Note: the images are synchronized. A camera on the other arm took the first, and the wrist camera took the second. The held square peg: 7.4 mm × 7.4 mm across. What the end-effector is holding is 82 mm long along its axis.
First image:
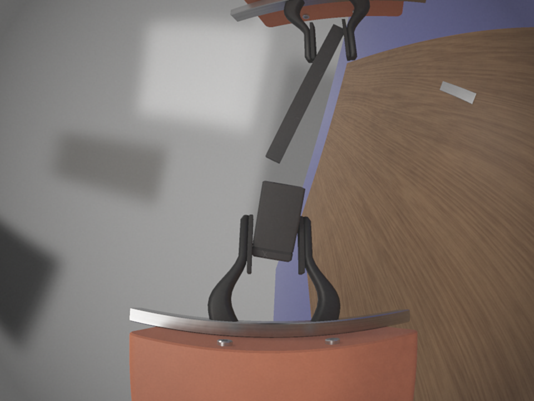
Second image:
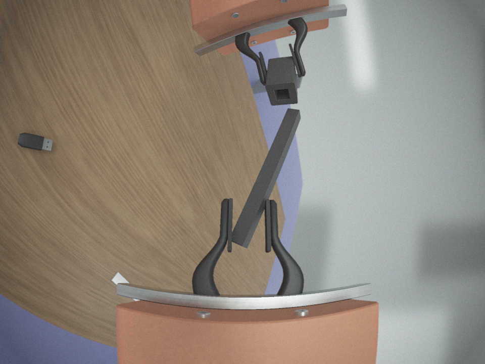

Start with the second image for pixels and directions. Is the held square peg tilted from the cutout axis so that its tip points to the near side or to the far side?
Near side

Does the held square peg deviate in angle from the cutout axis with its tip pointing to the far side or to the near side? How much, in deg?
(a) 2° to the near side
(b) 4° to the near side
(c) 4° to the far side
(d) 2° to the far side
a

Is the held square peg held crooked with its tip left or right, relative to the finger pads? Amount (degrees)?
Right, 23°

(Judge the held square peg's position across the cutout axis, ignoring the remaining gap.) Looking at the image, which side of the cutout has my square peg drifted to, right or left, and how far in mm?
Right, 8 mm

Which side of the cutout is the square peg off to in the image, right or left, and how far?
Right, 8 mm

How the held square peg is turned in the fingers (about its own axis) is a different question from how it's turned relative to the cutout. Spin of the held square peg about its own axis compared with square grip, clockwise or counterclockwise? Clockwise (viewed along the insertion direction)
Counterclockwise

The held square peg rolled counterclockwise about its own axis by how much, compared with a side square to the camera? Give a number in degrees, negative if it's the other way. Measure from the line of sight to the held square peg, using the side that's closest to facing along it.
22

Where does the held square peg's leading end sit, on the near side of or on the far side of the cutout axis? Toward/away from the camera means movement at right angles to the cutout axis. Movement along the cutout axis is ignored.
Far side

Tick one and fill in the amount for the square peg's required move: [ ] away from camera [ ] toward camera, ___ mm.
Toward camera, 6 mm

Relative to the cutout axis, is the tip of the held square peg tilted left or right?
Right

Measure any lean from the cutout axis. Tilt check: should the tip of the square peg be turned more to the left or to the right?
left
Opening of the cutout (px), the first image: [283, 184]
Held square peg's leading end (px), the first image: [272, 160]
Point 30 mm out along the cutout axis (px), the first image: [294, 117]
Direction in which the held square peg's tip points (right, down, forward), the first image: [-0.44, 0.89, 0.13]
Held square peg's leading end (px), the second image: [294, 112]
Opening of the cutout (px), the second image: [282, 94]
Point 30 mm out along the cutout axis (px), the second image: [280, 132]
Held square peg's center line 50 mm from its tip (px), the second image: [264, 185]
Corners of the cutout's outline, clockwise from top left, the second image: [274, 90], [287, 89], [289, 99], [276, 100]
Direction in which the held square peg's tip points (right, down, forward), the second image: [0.41, -0.87, 0.29]
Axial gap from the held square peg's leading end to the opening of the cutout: 10 mm
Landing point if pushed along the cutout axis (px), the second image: [294, 101]
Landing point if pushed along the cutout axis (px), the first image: [269, 181]

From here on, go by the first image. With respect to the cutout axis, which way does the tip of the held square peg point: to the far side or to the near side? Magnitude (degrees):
Far side, 1°

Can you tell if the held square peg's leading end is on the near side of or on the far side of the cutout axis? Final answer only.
Far side

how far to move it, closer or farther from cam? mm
closer, 7 mm

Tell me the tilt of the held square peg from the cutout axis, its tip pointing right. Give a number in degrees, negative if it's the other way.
-17

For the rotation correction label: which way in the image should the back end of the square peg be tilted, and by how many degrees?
Left, 17°
